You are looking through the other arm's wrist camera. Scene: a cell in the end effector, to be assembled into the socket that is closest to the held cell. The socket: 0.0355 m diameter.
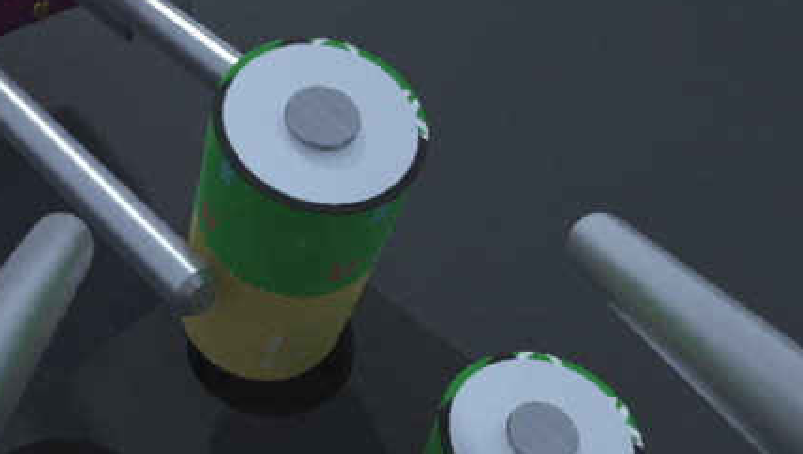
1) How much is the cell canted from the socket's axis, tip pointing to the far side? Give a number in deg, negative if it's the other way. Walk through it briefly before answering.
If it were straight, the cell would be seen about 37° from end-on
It's seen about 28° from end-on
Its rear end leans 37 - 28 = 9° to the near side, so its tip points to the far side
So: +9
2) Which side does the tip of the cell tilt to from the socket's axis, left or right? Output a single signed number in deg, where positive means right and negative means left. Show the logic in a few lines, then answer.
Tip at (261, 304)
50 mm back along its center line: (308, 161)
If it were straight, that would be at (277, 120)
The difference has a component of 34.4 px right
At about 6.22 px/mm, that's 34.4 / 6.22 = 5.5 mm
Its rear end leans asin(5.5 / 50) = 6° that way, so its tip points left
So: -6
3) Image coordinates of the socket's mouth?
(271, 342)
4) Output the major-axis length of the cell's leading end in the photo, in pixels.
165
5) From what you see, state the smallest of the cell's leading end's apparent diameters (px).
145
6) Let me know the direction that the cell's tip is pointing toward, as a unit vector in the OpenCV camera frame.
[-0.14, 0.50, 0.85]
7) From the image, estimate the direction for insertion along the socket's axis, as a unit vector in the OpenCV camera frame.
[-0.04, 0.65, 0.76]
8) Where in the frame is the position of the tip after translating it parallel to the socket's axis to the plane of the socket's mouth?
(258, 342)
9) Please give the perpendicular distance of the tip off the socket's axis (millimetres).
2.7
